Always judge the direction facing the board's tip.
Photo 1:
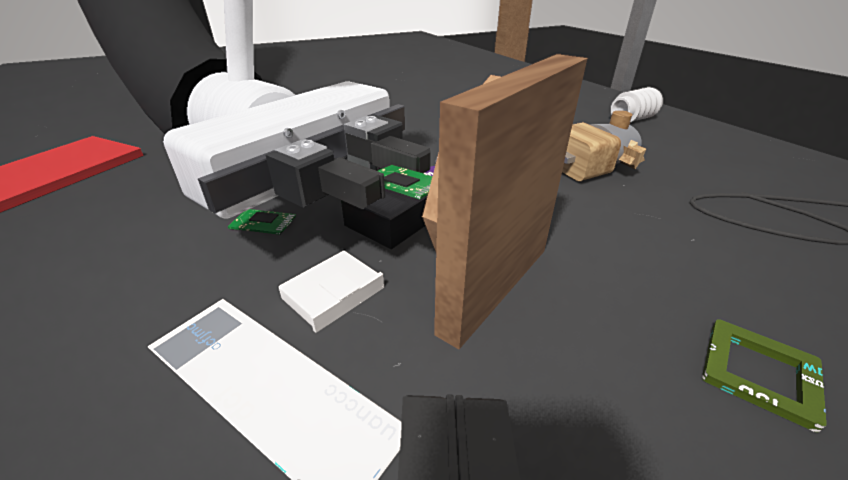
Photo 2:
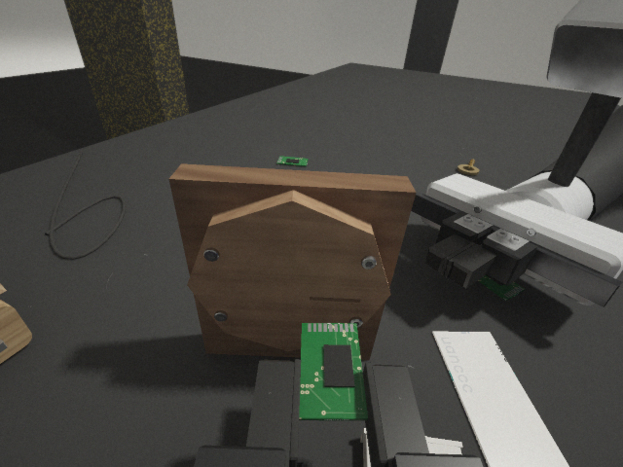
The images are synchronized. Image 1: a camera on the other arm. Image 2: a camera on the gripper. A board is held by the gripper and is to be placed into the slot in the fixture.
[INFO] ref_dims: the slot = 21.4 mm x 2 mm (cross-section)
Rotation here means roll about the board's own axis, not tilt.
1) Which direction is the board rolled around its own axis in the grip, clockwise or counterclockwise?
Clockwise

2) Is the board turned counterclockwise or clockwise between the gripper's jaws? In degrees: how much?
Clockwise, 4°
